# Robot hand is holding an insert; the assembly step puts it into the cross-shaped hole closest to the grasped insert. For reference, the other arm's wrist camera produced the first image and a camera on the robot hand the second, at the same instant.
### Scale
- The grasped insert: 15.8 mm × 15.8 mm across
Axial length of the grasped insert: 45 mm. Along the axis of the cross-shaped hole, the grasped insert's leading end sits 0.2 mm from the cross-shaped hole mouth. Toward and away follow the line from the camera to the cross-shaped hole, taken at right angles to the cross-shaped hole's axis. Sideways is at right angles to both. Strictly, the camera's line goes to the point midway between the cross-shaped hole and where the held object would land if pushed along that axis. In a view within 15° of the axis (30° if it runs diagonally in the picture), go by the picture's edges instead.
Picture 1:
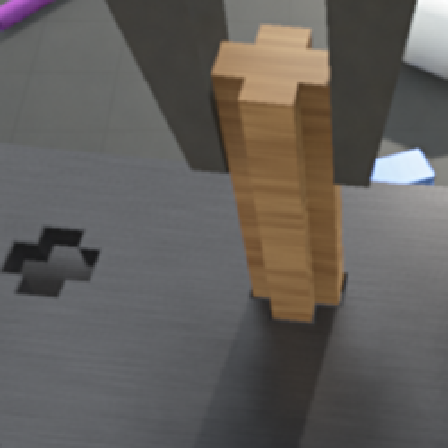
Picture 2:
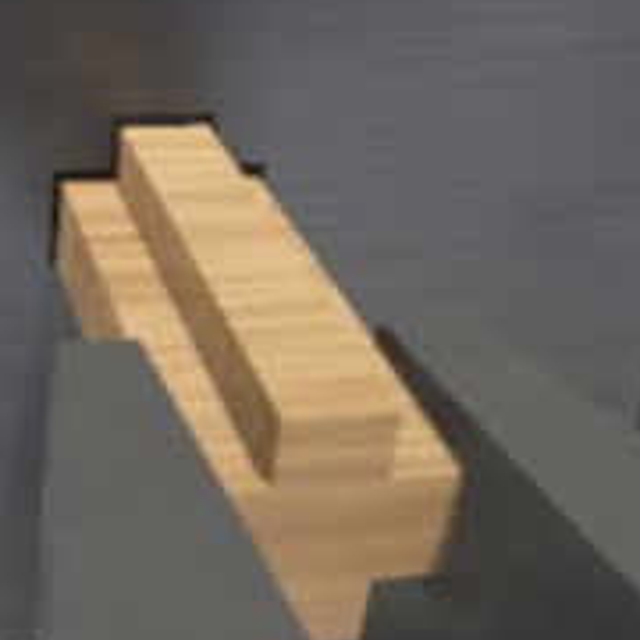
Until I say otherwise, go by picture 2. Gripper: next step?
It's lined up and straight, so guide it straight in.
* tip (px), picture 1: (298, 285)
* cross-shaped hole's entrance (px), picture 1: (299, 285)
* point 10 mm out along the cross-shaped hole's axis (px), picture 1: (295, 247)
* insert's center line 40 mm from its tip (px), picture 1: (279, 96)
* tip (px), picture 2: (157, 220)
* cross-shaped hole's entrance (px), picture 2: (157, 216)
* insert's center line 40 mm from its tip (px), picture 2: (298, 490)
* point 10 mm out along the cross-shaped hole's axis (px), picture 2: (186, 269)
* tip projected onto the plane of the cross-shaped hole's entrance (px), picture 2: (157, 219)
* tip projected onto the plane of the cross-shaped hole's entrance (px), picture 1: (298, 286)
